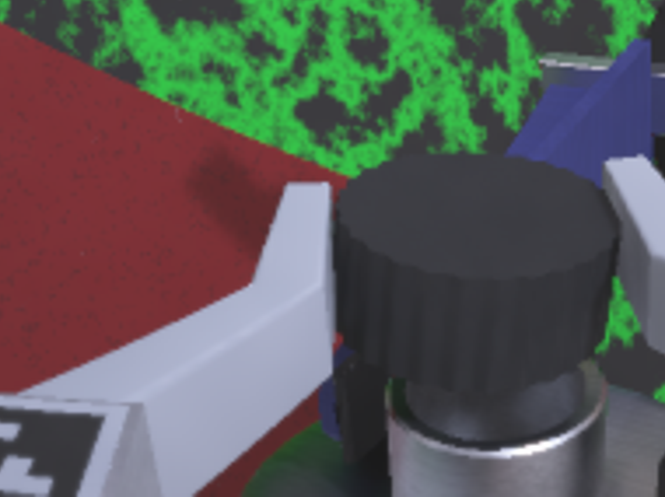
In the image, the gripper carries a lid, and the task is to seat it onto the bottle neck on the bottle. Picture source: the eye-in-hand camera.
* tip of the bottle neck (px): [496, 386]
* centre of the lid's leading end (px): [468, 314]
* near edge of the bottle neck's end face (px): [498, 450]
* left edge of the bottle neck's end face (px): [389, 389]
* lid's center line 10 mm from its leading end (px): [476, 241]
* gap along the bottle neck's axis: 8.5 mm
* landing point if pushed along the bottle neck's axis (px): [470, 370]
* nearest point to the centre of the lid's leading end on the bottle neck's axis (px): [494, 329]

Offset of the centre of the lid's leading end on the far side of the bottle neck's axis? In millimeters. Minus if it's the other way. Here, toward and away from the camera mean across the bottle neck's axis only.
3.6

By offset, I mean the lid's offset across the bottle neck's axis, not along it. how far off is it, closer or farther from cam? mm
farther, 3.6 mm

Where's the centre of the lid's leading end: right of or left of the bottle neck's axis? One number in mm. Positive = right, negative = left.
-2.8

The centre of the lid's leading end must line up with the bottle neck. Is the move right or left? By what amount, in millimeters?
2.8 mm right
